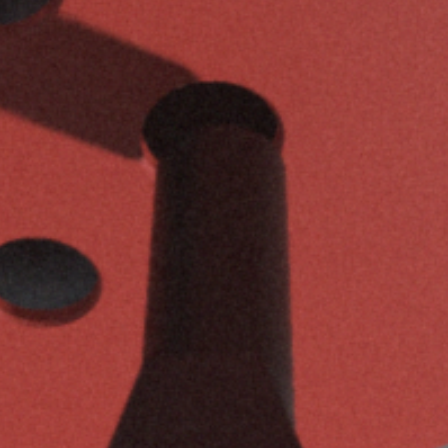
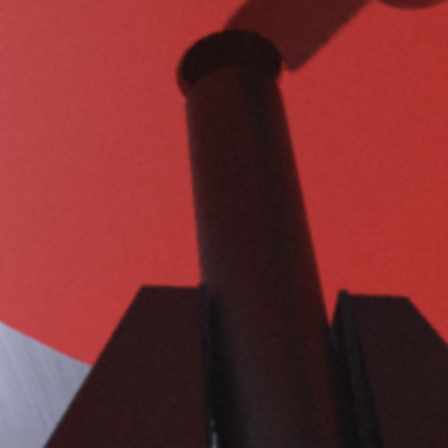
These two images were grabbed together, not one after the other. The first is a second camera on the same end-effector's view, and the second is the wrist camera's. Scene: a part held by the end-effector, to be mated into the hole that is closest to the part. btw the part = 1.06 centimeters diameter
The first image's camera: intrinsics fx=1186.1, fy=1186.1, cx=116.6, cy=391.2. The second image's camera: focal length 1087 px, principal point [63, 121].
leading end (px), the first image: [220, 177]
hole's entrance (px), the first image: [209, 141]
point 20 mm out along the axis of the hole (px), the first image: [217, 319]
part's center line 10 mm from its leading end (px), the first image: [218, 263]
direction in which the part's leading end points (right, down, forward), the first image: [0.07, -0.76, 0.64]
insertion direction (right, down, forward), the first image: [0.02, -0.78, 0.62]
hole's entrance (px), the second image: [231, 73]
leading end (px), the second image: [234, 106]
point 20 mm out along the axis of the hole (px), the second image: [242, 203]
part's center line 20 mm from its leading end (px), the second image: [253, 238]
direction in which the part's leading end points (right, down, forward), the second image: [0.03, -0.63, 0.78]
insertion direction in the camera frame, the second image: [0.06, -0.66, 0.75]
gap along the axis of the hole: 5 mm
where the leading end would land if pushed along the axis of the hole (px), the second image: [231, 78]
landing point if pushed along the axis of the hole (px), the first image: [218, 139]
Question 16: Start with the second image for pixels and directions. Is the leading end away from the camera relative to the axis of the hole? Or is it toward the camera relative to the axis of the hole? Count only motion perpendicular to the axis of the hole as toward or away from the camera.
away
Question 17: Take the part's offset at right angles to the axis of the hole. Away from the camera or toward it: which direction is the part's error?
Away from the camera.
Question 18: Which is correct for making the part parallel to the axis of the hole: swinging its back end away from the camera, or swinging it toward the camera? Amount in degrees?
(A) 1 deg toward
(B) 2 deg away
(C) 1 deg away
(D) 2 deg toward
B
